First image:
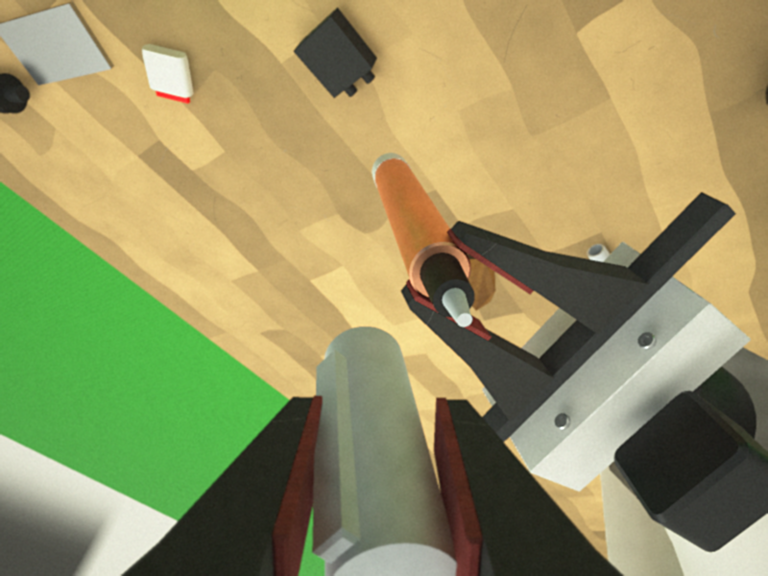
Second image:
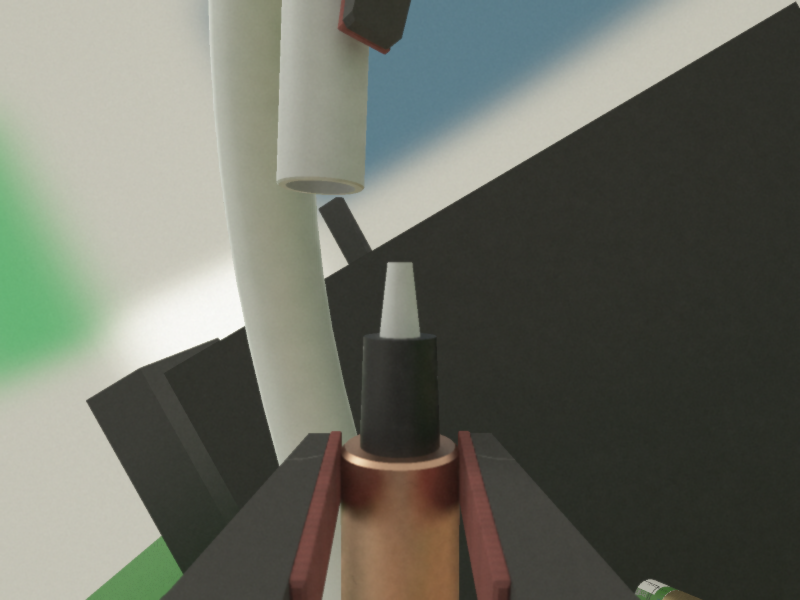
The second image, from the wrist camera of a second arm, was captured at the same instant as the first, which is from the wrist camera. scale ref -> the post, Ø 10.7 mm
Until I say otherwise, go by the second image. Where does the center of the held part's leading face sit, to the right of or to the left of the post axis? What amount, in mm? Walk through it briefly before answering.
Leading end at [320, 187], post at [400, 262]
Gap along the axis ≈ 12.8 mm
Pushed straight on, it lands at [321, 265]
Its miss has a component of 77.7 px to the left
Scale that way ≈ 6.78 px/mm
Offset = 77.7 / 6.78 = 11.5 mm
=> 11.5 mm left
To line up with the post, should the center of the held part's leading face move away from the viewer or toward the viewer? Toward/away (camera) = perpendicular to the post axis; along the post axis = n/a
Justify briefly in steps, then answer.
The second image: leading end at [320, 187], post at [400, 262]
The first image: leading end at [363, 360], post at [464, 320]
Let g be the gap along the axis, d the offset away from the second image's camera, and s the offset to the right in the second image
s ≈ -11.5 mm
In the second image it looks 12.3 mm out along the axis: 1.0 g - 0.03 d = 12.3
In the first image it looks -1.4 mm out along the axis: 0.55 g - 0.72 d - 0.43 s = -1.4
Solving: g = 12.9 mm, d = 18.6 mm
=> Toward
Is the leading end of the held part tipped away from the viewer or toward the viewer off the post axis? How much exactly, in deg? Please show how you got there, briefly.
Leading end at [320, 187]
20 mm back along its center line: [324, 64]
If it were straight, that would be at [320, 63]
The difference has a component of 0.9 px away from the viewer
At about 2.51 px/mm, that's 0.9 / 2.51 = 0.4 mm
Its back end leans asin(0.4 / 20) = 1° that way, so its leading end points toward the viewer
=> 1 deg toward
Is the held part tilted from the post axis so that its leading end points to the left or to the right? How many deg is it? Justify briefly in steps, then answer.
Leading end at [320, 187]
20 mm back along its center line: [324, 64]
If it were straight, that would be at [320, 63]
The difference has a component of 4.6 px to the right
At about 6.21 px/mm, that's 4.6 / 6.21 = 0.7 mm
Its back end leans asin(0.7 / 20) = 2° that way, so its leading end points to the left
=> 2 deg left
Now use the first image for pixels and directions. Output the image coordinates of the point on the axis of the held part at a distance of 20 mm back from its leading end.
[373, 432]
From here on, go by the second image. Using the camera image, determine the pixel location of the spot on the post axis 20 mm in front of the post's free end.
[400, 108]
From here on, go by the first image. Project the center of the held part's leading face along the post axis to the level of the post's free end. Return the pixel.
[359, 324]
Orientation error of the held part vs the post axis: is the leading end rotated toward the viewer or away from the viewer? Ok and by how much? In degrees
2 deg away
